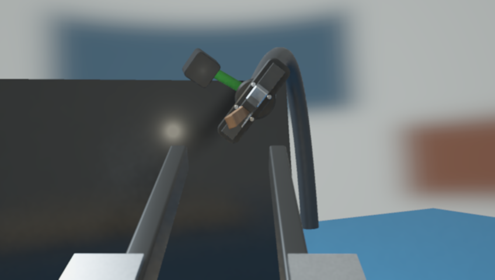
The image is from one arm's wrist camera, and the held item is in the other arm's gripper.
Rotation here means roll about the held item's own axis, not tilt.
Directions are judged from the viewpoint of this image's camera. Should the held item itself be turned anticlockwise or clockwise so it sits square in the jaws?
anticlockwise

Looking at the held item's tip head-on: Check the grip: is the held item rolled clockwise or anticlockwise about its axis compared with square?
clockwise
